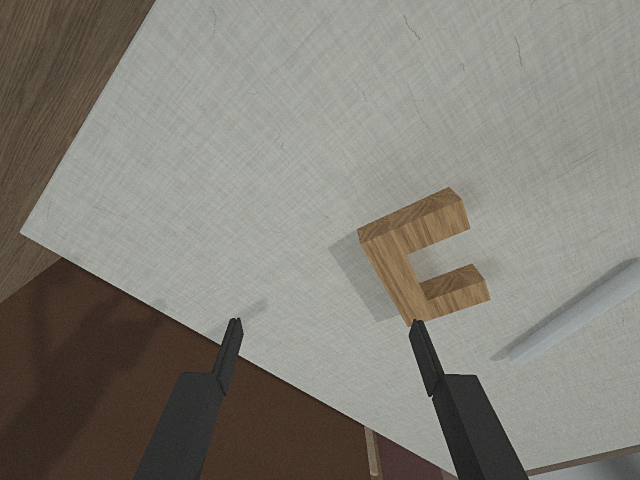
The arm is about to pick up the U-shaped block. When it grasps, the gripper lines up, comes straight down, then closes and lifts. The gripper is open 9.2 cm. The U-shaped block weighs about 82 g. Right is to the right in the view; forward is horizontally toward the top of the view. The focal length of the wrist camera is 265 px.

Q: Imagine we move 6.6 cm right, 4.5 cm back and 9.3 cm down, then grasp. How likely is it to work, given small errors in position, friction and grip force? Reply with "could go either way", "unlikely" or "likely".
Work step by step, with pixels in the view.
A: Open fingertips: [345, 275] and [443, 276]
Their height above the table: 0.5 cm
Way in: a finger hits the U-shaped block at [451, 291].
Answer: unlikely
